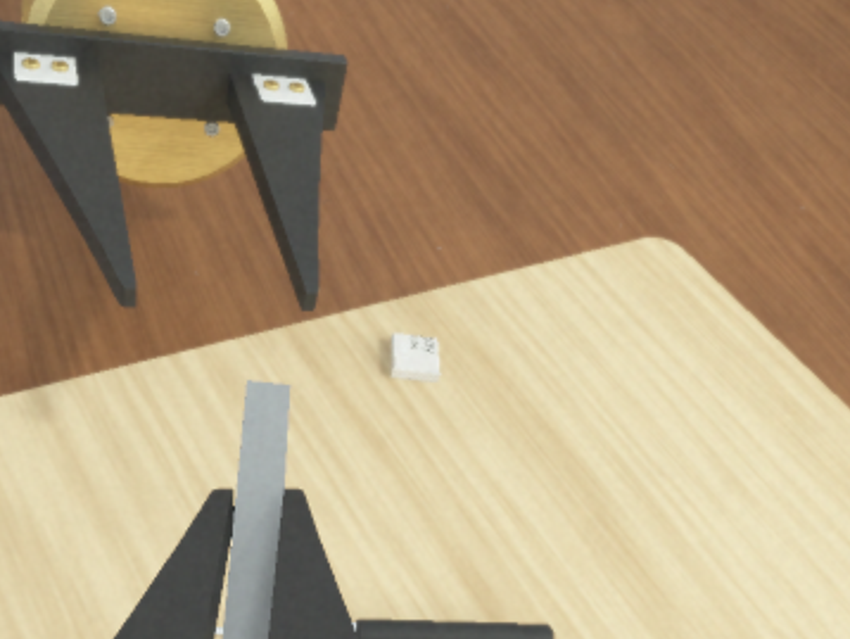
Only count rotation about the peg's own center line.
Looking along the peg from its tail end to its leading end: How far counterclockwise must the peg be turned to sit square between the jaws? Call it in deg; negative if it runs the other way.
8.7
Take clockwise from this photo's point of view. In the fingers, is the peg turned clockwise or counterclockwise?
clockwise
